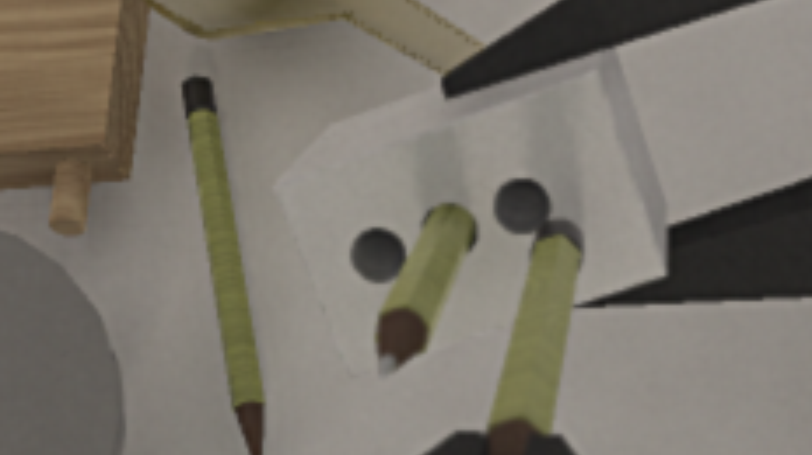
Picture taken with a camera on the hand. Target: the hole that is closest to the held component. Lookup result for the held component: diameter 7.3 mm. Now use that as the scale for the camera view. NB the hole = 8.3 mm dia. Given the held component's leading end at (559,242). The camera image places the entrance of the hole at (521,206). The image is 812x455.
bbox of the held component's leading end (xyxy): [541, 224, 578, 260]
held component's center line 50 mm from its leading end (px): (536,347)
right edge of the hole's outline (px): (551,207)
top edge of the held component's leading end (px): (559,224)
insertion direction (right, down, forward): [0.11, -0.36, 0.93]
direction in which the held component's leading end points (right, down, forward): [0.11, -0.36, 0.93]

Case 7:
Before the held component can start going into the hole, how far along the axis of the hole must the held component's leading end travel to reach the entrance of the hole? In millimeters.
Unclear when looking along the axis: roughly 0 to 20 mm. A look from the side would help.
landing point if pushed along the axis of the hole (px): (561,234)
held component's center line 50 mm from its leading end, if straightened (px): (536,347)

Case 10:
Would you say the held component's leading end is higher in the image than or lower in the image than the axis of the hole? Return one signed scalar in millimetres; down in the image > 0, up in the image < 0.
4.0

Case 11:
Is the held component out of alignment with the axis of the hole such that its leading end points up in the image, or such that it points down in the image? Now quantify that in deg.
0 degrees
